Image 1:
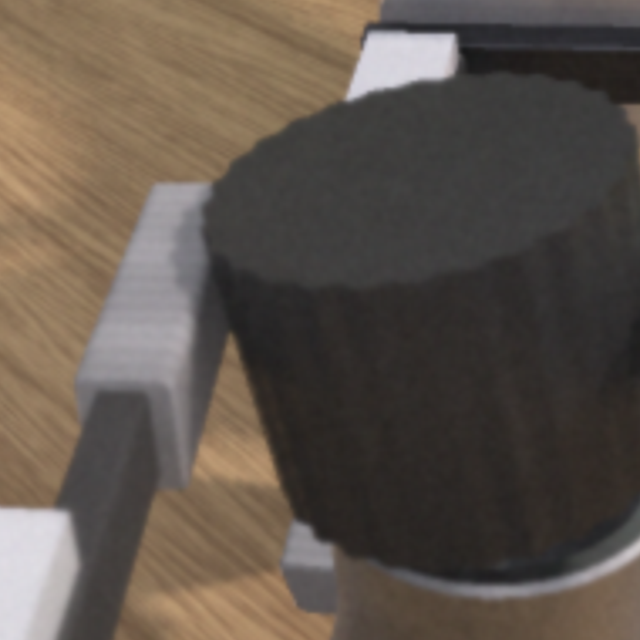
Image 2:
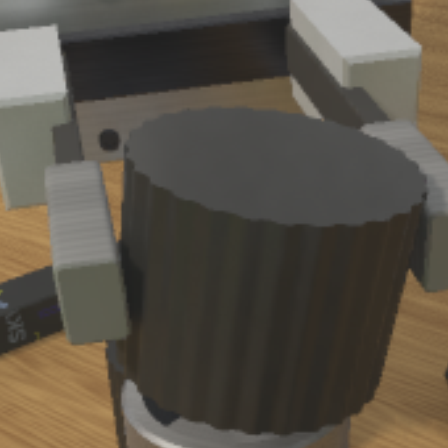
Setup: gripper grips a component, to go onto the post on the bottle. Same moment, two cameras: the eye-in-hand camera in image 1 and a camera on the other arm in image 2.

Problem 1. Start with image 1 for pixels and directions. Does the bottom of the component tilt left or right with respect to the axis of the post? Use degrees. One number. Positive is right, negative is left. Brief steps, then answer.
Bottom at (479, 436)
30 mm back along its center line: (419, 181)
If it were straight, that would be at (466, 178)
The difference has a component of 47.2 px left
At about 10.71 px/mm, that's 47.2 / 10.71 = 4.4 mm
Its upper end leans asin(4.4 / 30) = 8° that way, so its bottom points right
So: 8

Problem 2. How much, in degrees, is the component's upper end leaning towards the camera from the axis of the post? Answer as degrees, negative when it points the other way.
-1
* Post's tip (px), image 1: (502, 473)
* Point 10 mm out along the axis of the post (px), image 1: (498, 395)
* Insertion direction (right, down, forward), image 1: [0.03, 0.92, 0.39]
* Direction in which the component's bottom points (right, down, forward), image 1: [0.18, 0.91, 0.38]
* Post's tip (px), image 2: (236, 385)
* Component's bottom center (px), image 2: (248, 356)
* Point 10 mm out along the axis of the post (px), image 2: (234, 331)
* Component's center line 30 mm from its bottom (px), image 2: (276, 169)
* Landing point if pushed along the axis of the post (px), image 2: (249, 383)
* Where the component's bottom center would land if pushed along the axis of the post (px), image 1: (480, 474)

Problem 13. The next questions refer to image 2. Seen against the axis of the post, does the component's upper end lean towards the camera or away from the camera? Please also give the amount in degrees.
Away, 1 degree

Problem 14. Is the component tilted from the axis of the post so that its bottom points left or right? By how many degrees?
Left, 8 degrees

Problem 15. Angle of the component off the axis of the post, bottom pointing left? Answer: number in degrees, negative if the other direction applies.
8
